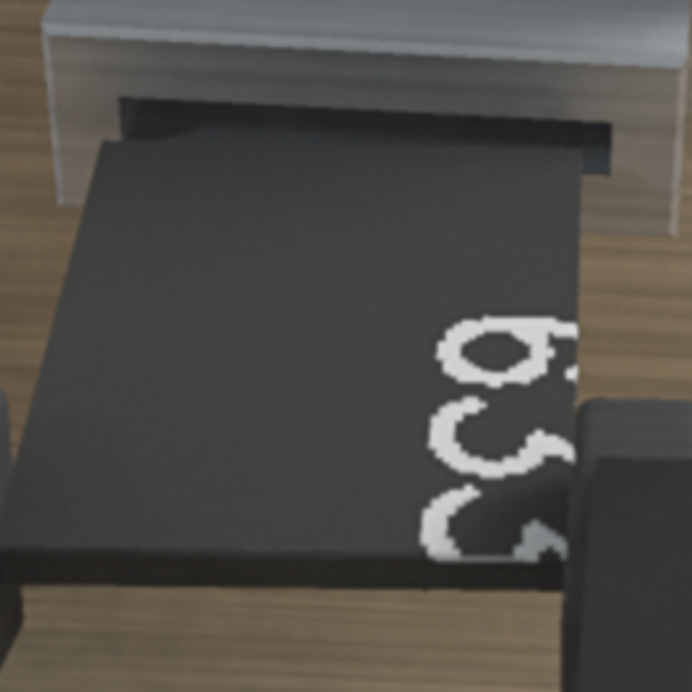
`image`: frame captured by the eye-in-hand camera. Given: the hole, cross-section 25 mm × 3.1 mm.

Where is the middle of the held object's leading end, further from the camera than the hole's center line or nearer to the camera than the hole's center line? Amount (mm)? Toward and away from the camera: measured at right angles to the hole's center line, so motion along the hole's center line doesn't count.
0.5 mm further
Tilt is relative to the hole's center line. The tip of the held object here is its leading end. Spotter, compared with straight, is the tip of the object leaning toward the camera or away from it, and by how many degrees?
Toward the camera, 3°
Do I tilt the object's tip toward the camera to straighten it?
No.
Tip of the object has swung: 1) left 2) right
1
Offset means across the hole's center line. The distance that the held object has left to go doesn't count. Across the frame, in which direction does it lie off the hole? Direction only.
left
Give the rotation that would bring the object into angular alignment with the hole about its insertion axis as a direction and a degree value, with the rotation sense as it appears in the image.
clockwise 2 deg
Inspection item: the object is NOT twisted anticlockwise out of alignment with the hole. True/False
False
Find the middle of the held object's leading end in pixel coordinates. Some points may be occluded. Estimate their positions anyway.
[343, 160]
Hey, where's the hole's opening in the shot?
[366, 136]
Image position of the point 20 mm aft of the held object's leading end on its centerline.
[309, 399]
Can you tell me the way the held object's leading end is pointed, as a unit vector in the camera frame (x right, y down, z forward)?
[-0.01, -0.66, 0.75]
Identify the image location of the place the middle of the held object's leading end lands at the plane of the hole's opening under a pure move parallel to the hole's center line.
[347, 142]
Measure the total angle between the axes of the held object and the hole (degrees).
4
